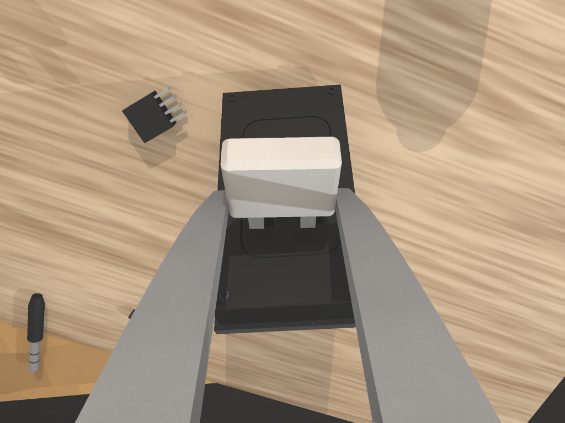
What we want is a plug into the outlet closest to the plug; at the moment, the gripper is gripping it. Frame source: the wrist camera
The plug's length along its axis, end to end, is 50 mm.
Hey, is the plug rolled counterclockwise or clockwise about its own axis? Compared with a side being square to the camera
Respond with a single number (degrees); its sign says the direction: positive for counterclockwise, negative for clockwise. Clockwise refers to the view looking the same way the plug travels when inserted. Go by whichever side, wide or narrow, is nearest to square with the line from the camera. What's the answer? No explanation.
0
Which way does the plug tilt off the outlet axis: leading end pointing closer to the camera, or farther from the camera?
Closer
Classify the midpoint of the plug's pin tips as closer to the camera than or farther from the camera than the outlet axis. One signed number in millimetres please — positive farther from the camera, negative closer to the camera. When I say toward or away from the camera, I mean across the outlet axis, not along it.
-3.3
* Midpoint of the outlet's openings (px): [290, 220]
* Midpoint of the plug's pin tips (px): [282, 225]
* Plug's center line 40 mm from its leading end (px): [281, 166]
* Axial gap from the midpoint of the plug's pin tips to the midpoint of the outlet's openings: 2.5 mm
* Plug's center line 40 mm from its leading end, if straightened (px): [274, 170]
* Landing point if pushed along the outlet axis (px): [282, 227]
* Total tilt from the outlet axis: 4 degrees
